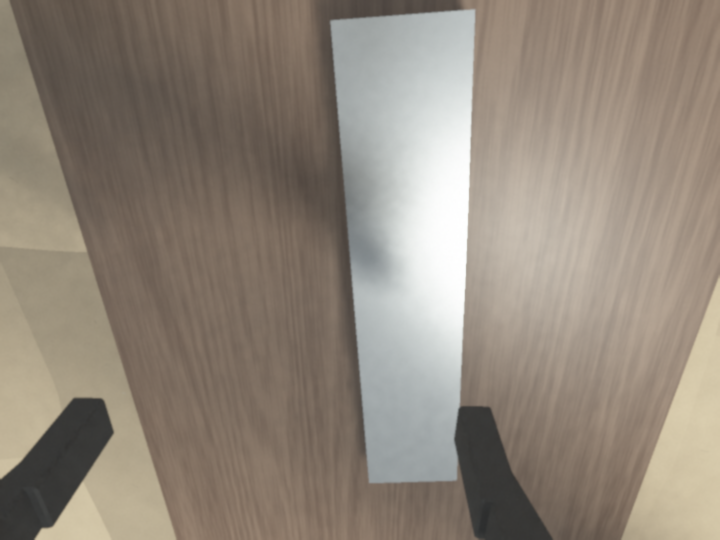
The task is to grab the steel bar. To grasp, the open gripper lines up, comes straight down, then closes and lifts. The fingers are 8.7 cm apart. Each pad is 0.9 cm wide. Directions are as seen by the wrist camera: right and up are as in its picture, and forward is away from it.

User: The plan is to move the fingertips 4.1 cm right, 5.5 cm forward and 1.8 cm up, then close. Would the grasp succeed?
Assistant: Yes

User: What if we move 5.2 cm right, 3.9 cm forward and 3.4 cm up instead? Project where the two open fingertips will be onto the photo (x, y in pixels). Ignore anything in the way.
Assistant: (327, 278) and (587, 283)

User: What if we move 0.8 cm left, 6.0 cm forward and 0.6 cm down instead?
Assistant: (175, 380) and (403, 385)

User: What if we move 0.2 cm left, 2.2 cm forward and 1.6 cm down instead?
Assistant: (141, 445) and (432, 452)

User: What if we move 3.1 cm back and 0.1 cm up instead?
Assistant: (18, 466) and (490, 477)
